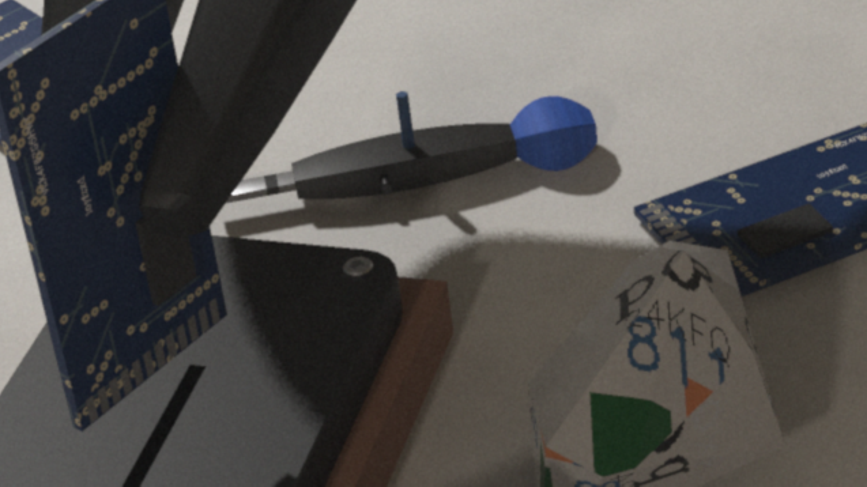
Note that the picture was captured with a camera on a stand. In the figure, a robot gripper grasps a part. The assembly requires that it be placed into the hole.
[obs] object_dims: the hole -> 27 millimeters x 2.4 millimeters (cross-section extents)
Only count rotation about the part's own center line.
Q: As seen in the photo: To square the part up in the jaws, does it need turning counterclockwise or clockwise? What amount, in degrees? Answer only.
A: 22° counterclockwise
